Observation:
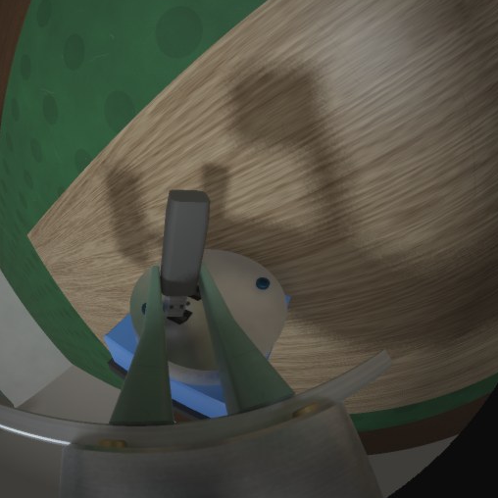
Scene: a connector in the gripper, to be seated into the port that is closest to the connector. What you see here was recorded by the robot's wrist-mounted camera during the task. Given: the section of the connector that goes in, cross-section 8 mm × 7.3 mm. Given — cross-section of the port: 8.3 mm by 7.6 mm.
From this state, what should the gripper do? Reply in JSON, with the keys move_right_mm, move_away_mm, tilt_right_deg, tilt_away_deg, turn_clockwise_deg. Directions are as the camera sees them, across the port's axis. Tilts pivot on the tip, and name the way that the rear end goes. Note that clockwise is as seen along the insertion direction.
{"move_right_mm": 1.8, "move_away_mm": 0.5, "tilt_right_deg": -6, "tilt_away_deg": -6, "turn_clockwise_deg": 39}
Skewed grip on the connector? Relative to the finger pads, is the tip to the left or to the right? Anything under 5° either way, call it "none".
left
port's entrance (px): [178, 314]
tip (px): [173, 309]
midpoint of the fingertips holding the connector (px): [177, 270]
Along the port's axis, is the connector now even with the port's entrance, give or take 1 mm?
no
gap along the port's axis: 4.1 mm
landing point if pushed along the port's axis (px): [173, 315]
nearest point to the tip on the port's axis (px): [178, 308]
